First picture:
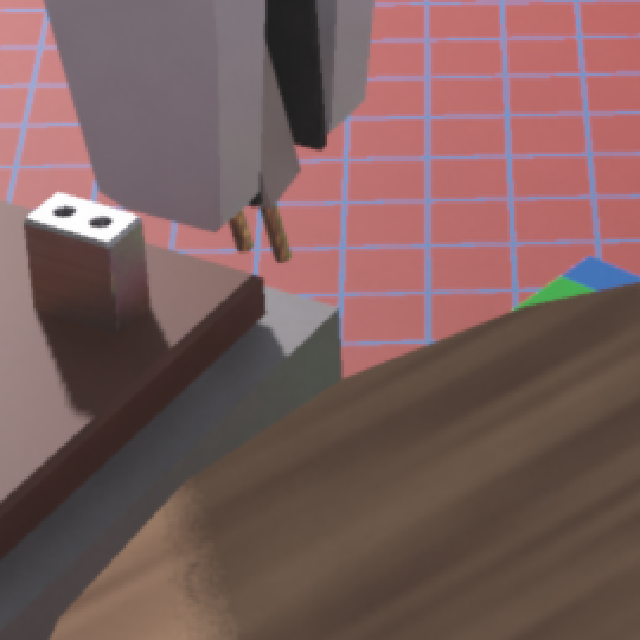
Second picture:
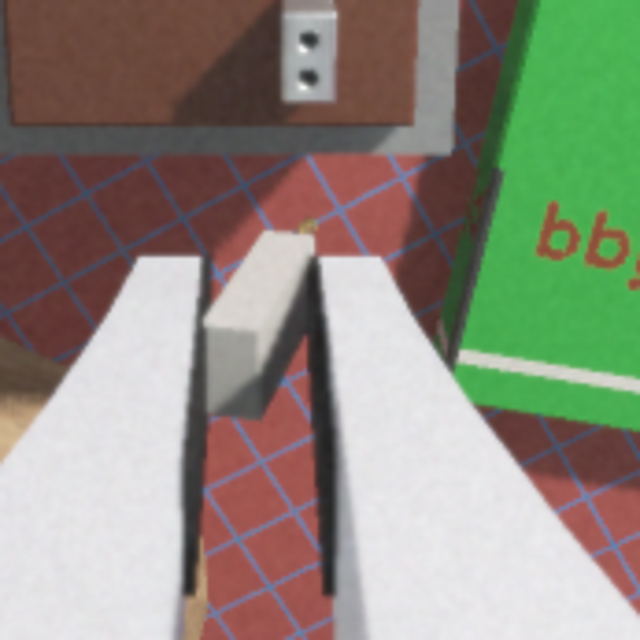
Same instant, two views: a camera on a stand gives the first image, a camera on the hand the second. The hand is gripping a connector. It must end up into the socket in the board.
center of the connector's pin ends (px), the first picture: (263, 251)
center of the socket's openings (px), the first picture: (82, 216)
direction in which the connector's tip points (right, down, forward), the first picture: [0.09, 0.69, 0.72]
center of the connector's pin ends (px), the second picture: (309, 241)
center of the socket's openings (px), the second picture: (308, 59)
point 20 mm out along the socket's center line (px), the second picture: (316, 132)
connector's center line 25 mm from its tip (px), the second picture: (238, 361)
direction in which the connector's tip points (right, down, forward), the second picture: [0.25, -0.30, 0.92]
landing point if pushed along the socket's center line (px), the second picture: (308, 235)
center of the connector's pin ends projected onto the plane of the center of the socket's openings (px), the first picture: (265, 268)
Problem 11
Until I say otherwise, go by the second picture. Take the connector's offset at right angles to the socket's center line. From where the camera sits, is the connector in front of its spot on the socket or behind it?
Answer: behind
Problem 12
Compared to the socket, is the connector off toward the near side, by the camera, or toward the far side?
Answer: Toward the far side, 17 mm.
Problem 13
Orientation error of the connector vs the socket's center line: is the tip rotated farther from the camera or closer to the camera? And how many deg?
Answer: farther, 3°
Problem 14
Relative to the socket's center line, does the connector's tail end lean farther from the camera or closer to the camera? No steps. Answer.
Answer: closer
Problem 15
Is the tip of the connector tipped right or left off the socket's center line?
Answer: right
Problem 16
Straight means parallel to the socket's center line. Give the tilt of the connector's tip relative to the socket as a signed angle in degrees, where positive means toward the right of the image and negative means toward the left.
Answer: +14°
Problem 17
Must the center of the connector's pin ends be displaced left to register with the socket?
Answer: no
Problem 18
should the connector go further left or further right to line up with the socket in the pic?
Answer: further right
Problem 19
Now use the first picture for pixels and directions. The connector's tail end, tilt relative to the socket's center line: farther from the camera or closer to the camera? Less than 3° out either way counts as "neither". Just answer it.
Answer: closer
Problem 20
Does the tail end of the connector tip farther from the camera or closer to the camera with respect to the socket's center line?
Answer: closer
